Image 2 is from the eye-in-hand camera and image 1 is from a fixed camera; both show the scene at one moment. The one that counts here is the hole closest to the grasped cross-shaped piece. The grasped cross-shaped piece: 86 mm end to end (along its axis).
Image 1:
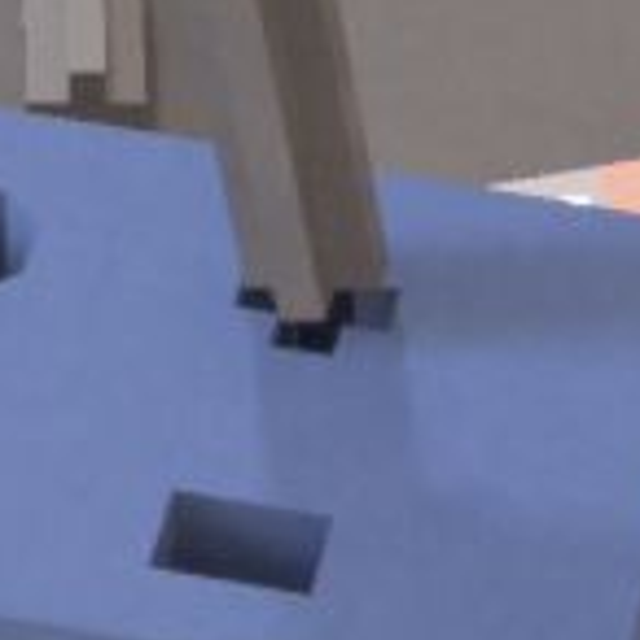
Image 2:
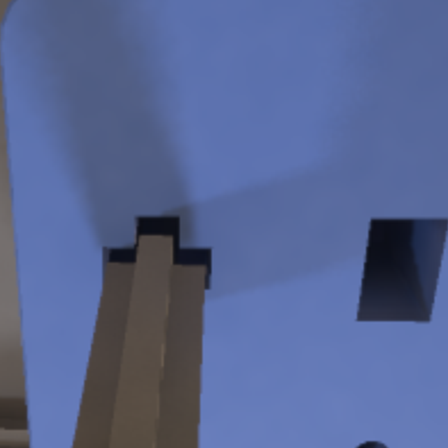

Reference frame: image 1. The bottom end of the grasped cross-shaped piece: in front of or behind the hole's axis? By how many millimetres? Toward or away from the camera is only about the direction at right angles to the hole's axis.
0.0 mm

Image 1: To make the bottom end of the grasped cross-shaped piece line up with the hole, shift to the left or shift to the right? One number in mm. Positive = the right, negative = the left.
0.1

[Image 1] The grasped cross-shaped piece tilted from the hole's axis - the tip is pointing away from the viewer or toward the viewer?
toward

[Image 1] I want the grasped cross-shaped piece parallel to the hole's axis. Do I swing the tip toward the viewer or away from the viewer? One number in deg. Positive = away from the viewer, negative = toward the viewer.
4

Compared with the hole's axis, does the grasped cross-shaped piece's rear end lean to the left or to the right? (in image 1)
left

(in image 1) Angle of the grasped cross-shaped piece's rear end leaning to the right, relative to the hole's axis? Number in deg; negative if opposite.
-11
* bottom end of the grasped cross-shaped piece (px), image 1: (317,274)
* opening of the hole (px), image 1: (317,297)
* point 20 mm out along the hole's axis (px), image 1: (324,142)
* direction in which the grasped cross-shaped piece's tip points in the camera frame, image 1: [0.18, 0.76, 0.63]
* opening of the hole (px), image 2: (156,268)
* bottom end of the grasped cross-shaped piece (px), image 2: (155,277)
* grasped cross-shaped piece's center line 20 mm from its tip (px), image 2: (145,371)
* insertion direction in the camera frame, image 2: [0.07, -0.51, 0.86]
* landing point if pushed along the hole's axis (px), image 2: (156,269)
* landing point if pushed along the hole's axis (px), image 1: (316,297)

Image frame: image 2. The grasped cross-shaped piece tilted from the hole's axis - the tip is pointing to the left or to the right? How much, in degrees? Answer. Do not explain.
1 degree right

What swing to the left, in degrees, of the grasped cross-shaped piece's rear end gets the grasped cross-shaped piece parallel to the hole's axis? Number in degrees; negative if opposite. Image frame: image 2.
-1
